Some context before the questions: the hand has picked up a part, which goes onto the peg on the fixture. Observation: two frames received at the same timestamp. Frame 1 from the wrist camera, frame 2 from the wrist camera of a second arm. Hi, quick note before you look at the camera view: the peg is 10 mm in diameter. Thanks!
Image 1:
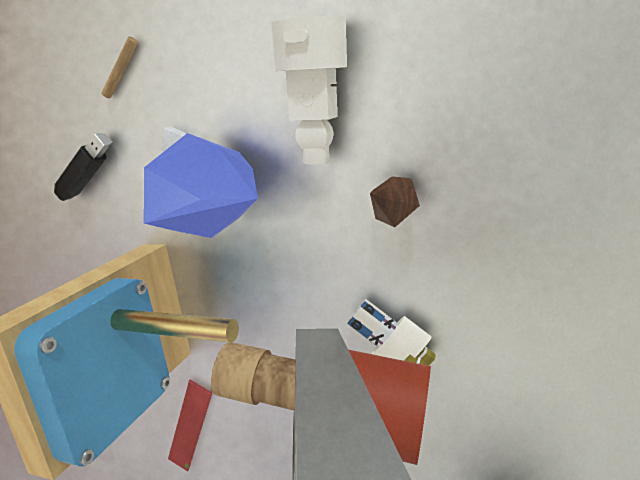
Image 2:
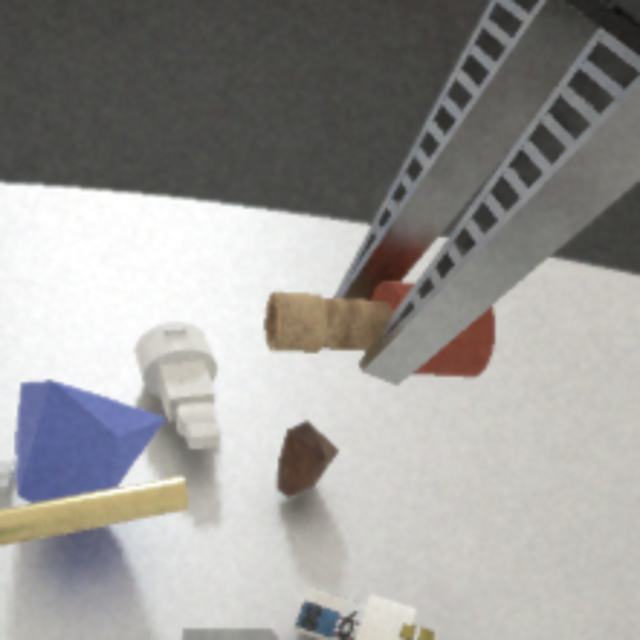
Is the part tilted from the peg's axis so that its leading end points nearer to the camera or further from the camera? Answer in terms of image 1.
nearer
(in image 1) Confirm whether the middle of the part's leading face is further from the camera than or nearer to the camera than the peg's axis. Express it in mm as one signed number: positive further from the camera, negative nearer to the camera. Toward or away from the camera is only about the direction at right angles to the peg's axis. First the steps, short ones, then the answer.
Image 1: leading end at (223, 368), peg at (232, 330)
Image 2: leading end at (271, 321), peg at (183, 493)
Let g be the gap along the axis, d the offset away from image 1's camera, and s the offset downward in image 1
s ≈ 13.4 mm
In image 1 it looks -1.2 mm out along the axis: 0.85 g + 0.52 d - 0.02 s = -1.2
In image 2 it looks -41.6 mm across the axis (down is positive): 0.97 d + 0.23 s = -41.6
Solving: g = 27.1 mm, d = -46.1 mm
=> -46.1
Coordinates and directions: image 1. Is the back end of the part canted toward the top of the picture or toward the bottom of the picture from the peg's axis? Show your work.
Leading end at (223, 368)
50 mm back along its center line: (383, 404)
If it were straight, that would be at (381, 389)
The difference has a component of 16.8 px toward the bottom of the picture
At about 3.79 px/mm, that's 16.8 / 3.79 = 4.4 mm
Its back end leans asin(4.4 / 50) = 5° that way, so its leading end points toward the top of the picture
=> down
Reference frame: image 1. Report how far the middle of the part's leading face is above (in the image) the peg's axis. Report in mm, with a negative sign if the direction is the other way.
-13.4
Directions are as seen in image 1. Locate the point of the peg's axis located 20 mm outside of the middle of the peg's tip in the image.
(274, 334)
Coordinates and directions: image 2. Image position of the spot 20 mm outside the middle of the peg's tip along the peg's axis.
(249, 481)
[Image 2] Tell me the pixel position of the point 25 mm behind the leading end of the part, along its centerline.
(358, 325)
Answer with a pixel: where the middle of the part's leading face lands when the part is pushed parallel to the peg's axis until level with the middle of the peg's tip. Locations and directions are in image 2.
(175, 334)
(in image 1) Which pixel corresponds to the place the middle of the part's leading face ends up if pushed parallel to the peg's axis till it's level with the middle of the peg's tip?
(154, 358)
